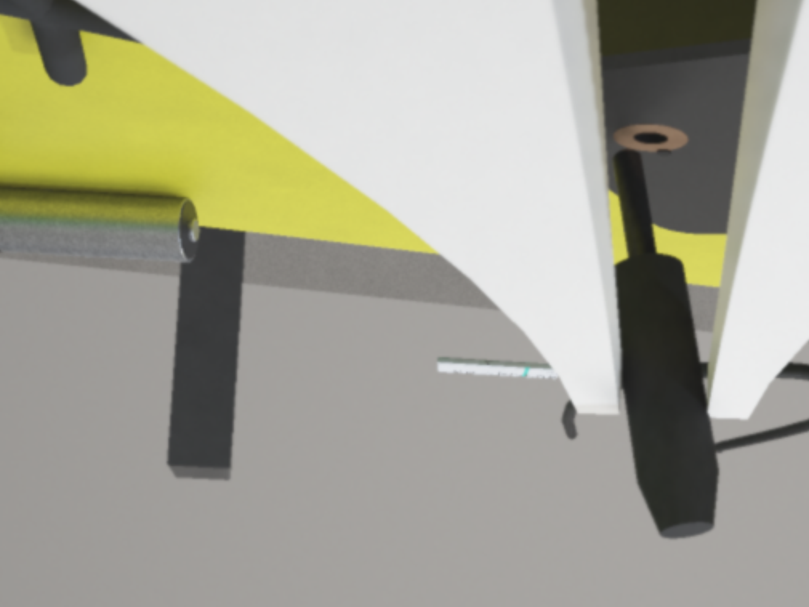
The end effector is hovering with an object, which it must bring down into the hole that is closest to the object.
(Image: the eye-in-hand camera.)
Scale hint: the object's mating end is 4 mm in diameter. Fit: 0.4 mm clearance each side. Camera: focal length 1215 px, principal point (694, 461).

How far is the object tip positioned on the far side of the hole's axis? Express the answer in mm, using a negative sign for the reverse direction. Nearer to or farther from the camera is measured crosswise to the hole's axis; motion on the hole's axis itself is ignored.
0.4
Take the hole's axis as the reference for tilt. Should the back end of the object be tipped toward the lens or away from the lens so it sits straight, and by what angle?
Away from the lens, 13°
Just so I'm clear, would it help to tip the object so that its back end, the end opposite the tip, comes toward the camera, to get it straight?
No
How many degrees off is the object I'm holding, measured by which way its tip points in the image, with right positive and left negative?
-10°
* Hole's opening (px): (650, 137)
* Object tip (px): (626, 154)
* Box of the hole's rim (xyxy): [633, 131, 668, 144]
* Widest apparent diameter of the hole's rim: 35 px
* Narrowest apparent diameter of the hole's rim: 13 px
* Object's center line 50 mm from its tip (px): (682, 503)
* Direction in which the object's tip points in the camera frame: [-0.16, -0.94, 0.31]
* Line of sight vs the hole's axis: 70°
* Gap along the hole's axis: 2.3 mm
